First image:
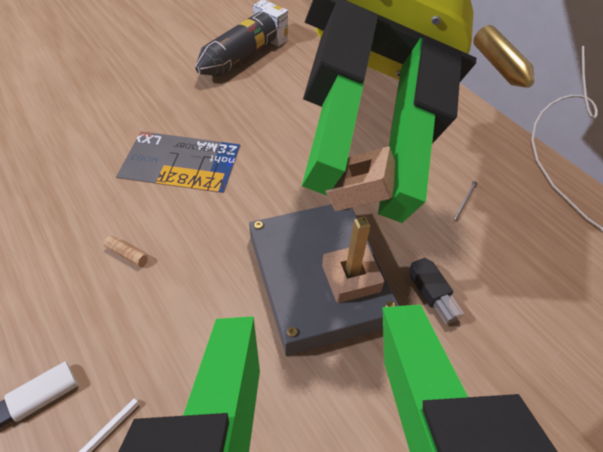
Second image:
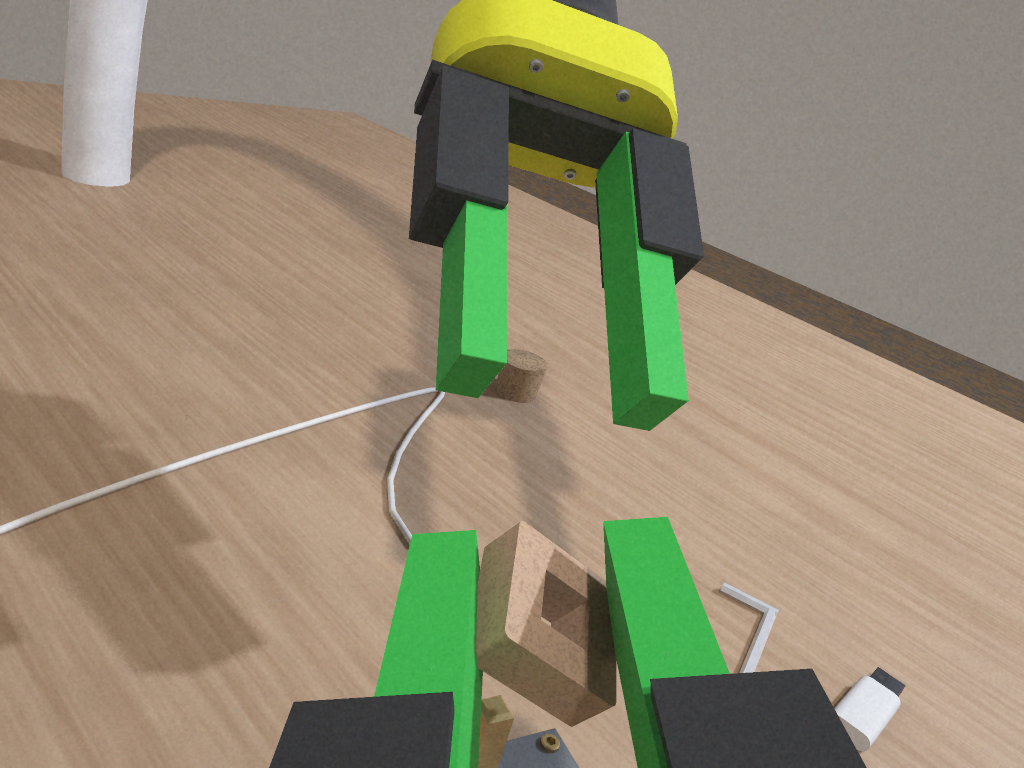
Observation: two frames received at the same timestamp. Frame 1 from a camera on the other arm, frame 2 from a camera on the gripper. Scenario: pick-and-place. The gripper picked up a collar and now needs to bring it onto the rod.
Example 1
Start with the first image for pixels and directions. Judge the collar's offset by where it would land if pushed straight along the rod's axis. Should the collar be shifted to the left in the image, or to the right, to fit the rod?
It should be shifted to the right.
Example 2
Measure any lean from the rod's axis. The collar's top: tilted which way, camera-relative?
Away from the camera.
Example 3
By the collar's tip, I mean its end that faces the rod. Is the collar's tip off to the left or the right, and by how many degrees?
The right, 29°
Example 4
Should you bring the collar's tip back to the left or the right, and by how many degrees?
The left, 29°
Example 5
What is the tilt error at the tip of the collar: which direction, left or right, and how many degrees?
Right, 29°
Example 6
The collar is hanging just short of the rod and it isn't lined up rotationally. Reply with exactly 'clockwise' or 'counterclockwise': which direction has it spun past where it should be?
clockwise
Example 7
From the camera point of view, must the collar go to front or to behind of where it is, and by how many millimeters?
To front, 2.1 mm
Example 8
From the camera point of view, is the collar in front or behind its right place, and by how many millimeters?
Behind, 2.1 mm
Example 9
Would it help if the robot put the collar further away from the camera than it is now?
No
